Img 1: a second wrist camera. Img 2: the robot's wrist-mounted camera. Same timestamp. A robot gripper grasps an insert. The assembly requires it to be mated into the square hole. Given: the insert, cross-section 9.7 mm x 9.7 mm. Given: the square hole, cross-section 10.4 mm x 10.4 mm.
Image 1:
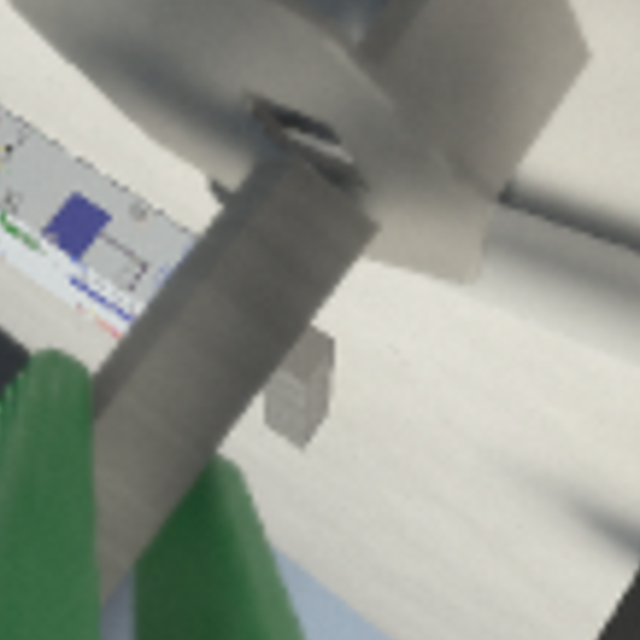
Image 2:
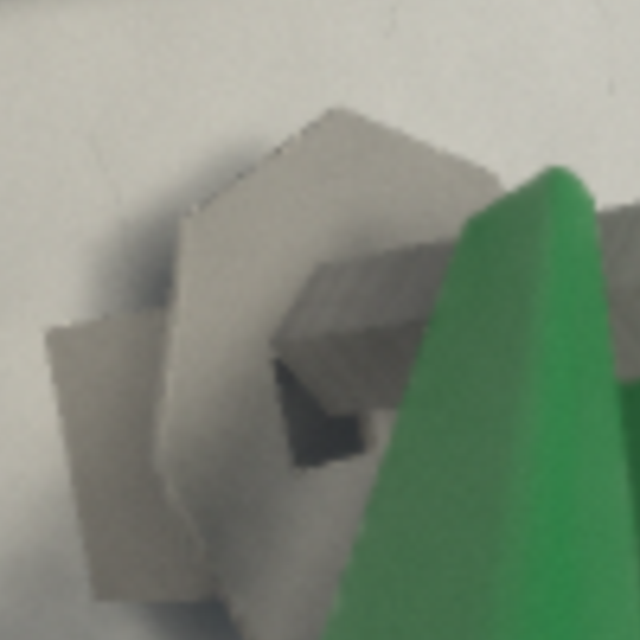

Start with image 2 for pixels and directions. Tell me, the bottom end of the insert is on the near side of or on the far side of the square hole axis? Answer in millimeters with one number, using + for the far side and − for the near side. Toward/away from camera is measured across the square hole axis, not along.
-1.0
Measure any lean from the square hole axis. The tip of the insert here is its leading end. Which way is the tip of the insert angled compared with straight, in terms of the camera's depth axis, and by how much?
Toward the camera, 2°
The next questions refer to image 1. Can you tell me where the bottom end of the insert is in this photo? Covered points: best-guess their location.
(318, 192)
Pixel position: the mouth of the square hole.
(302, 138)
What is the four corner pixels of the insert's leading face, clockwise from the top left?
(258, 159), (298, 155), (381, 226), (337, 226)
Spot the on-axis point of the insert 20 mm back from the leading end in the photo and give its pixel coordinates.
(183, 371)
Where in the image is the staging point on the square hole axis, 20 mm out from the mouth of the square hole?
(169, 323)
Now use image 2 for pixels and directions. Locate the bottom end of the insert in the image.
(324, 340)
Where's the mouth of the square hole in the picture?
(326, 406)
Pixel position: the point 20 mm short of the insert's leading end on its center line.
(492, 313)
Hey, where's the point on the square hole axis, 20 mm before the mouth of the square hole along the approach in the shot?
(488, 386)
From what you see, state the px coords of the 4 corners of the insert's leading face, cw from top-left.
(316, 264), (377, 337), (331, 416), (267, 343)
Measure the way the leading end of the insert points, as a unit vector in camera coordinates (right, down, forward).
[-0.79, 0.15, 0.59]
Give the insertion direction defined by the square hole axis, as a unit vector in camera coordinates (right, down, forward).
[-0.77, 0.14, 0.62]
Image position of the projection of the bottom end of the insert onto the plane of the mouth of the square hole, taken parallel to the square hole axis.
(310, 342)
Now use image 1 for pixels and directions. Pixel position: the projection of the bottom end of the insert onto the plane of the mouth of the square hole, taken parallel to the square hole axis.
(330, 175)
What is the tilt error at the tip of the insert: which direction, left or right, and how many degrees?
Right, 2°
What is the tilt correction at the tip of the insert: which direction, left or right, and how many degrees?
Left, 2°
